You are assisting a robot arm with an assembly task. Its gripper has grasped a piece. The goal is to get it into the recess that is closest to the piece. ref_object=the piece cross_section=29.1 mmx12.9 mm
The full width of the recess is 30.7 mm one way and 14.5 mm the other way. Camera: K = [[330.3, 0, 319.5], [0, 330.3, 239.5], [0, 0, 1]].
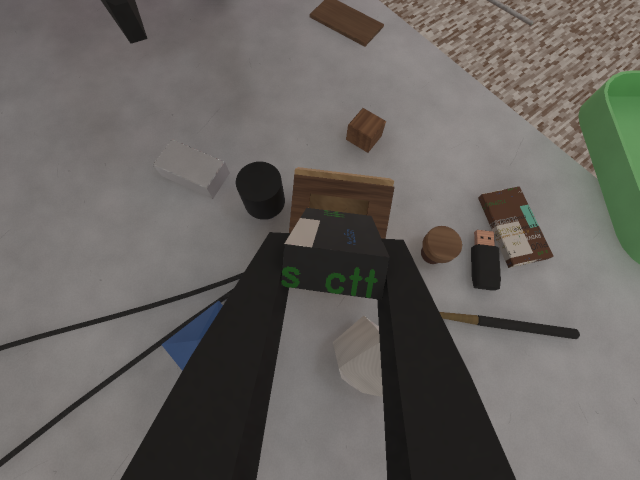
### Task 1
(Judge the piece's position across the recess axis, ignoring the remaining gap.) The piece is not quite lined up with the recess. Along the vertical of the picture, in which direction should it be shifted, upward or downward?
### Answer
Upward

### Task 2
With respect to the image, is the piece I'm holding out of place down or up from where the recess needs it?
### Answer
down

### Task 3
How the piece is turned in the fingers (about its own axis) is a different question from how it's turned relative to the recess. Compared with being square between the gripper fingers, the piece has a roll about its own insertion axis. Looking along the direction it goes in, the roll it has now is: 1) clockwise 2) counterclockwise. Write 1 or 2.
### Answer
1

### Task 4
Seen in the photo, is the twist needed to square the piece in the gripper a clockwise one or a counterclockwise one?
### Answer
It's a counterclockwise twist.

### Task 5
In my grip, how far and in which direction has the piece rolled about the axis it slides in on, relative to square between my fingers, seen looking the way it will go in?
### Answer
4° clockwise
